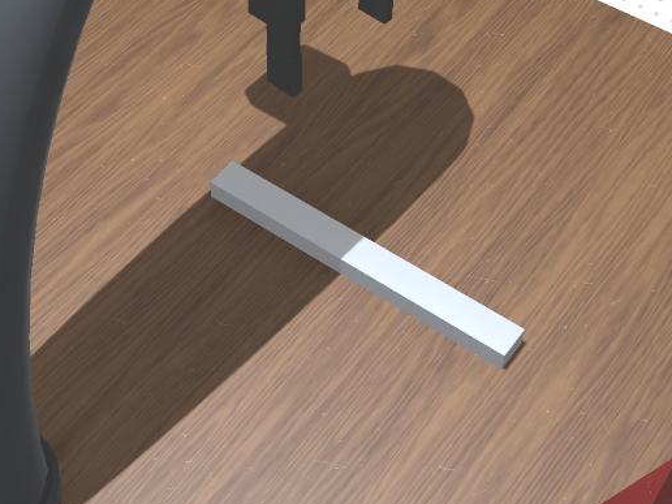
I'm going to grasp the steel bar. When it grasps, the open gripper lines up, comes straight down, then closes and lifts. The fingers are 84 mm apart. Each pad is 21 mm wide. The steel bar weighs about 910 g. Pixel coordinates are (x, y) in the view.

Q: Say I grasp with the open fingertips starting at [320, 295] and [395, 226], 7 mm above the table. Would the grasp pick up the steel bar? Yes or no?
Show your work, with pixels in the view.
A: Way in: clear.
The fingers overlap it by 10 mm from their tips.
Width at the pads: 28 mm
Once gripped, the pads press on it about 5° from head-on.
Weight: about 910 g
Center of mass: [359, 259], 1 mm horizontally from the middle of where it's gripped
The pads can hold that.
Answer: Yes
